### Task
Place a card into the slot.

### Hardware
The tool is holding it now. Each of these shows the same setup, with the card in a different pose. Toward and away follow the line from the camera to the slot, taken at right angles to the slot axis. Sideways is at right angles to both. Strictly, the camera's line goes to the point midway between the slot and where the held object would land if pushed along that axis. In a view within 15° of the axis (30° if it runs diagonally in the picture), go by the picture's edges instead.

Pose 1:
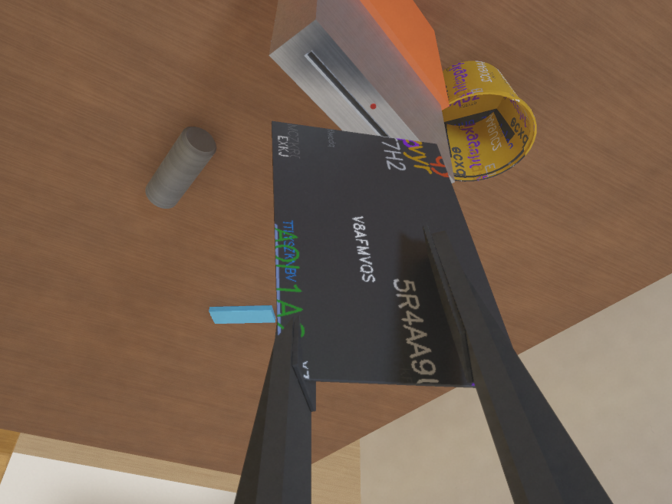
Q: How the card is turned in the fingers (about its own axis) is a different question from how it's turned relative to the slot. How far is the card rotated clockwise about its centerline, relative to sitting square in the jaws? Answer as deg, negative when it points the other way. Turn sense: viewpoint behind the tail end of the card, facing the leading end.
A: 26.9

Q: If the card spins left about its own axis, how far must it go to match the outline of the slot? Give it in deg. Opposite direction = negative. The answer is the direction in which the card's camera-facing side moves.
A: -37.9

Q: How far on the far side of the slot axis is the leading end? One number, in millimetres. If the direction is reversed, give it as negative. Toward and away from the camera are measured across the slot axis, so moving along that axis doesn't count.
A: -1.5

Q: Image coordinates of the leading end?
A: x=356, y=133

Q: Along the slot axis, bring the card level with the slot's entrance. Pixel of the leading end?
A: x=356, y=109

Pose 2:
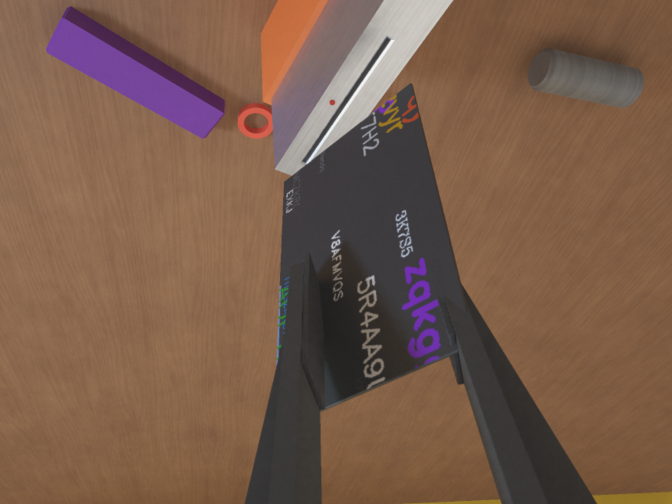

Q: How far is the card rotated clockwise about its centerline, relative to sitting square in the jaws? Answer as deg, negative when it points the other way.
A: -30.4

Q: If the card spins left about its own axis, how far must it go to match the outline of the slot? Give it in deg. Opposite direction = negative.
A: 15.4

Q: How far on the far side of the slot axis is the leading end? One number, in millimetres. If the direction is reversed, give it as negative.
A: -1.9

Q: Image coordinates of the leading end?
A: x=343, y=136

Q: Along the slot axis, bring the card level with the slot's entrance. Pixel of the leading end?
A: x=336, y=103

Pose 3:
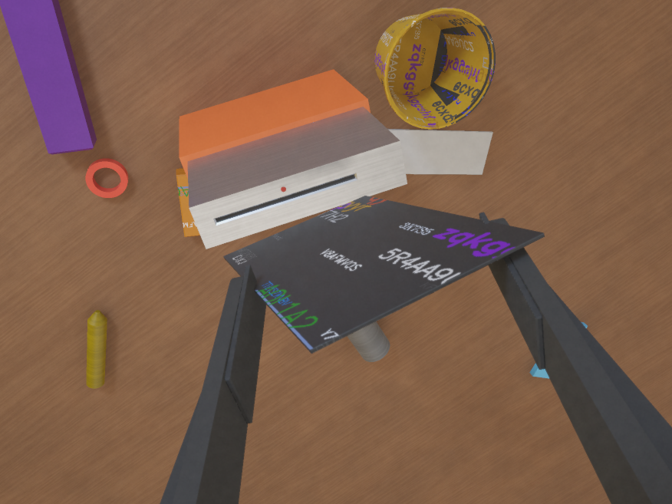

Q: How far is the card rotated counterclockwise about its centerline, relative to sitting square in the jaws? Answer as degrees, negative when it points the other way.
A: 4.3

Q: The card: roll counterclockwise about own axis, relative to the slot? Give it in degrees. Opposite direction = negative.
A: 0.5

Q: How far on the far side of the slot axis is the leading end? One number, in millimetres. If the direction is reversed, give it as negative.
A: 0.1

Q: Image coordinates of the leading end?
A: x=297, y=225

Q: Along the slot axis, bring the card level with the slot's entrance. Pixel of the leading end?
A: x=286, y=199

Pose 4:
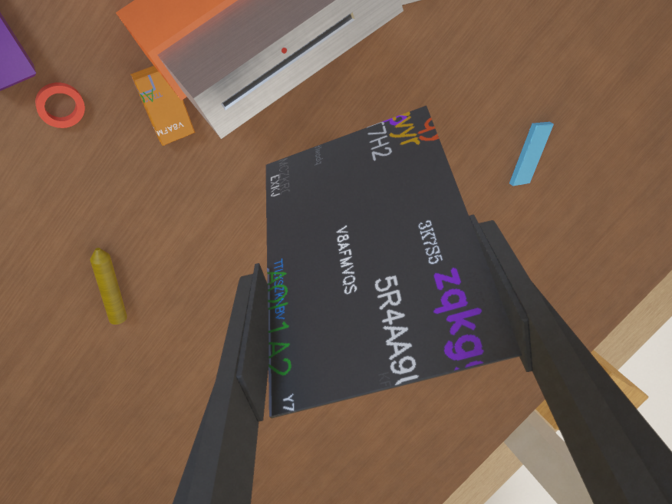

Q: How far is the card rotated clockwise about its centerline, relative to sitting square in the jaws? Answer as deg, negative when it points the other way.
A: -7.4

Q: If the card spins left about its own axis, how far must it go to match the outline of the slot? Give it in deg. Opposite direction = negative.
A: 0.3

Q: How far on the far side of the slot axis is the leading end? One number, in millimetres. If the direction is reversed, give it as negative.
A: 10.1

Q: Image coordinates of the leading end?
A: x=343, y=136

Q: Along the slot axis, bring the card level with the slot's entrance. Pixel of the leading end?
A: x=294, y=95

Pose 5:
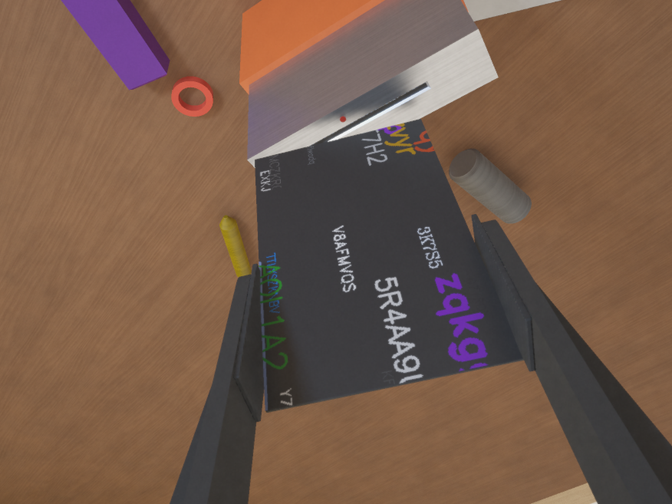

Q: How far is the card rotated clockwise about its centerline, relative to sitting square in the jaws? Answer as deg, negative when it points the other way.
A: 2.1

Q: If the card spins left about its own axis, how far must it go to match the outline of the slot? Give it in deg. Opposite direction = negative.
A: 19.5

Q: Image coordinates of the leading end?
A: x=336, y=140

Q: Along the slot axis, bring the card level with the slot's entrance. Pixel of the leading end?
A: x=335, y=129
